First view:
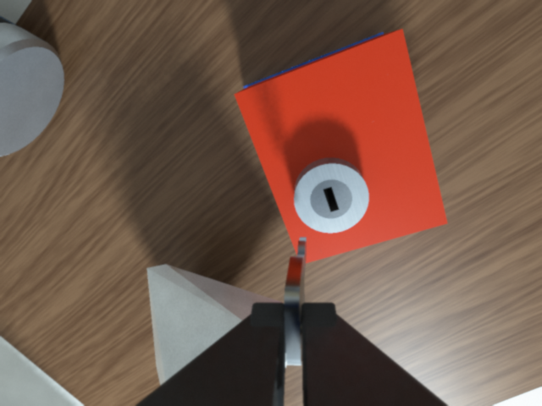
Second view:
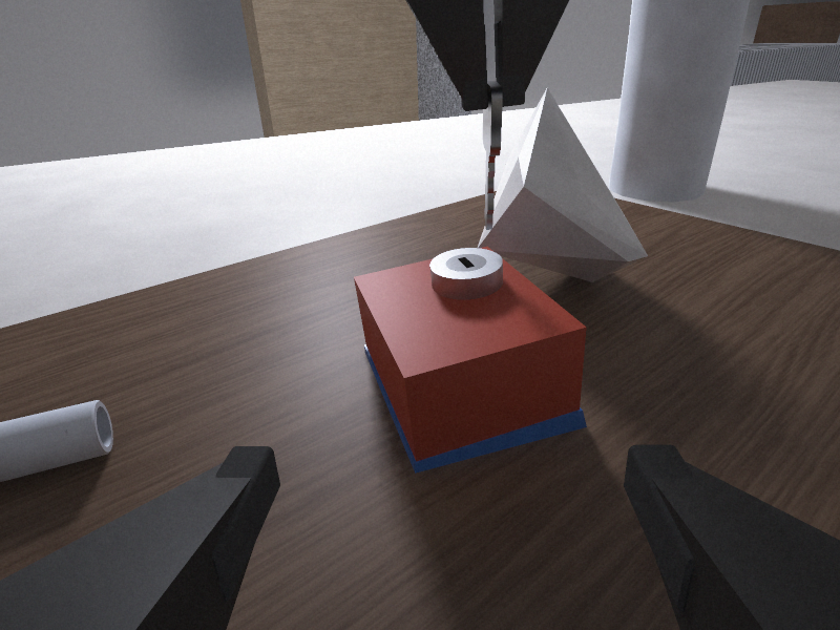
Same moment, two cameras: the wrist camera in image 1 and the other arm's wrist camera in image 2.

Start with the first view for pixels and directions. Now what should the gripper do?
Tilt the held object's rear end 3° to the right, pivoting on its tip. Turn it 17° anticlockwise, as seen from its rear end. Shift the held object 10.1 mm to the right and 10.5 mm toward the viewer. Then slide it straight in.
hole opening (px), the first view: (331, 199)
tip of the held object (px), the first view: (303, 240)
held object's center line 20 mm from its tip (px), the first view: (299, 272)
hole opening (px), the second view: (466, 262)
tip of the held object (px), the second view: (488, 228)
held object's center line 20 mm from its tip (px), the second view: (490, 170)
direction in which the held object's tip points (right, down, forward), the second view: [0.05, 0.85, 0.52]
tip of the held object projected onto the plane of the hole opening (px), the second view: (489, 246)
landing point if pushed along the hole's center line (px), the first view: (303, 230)
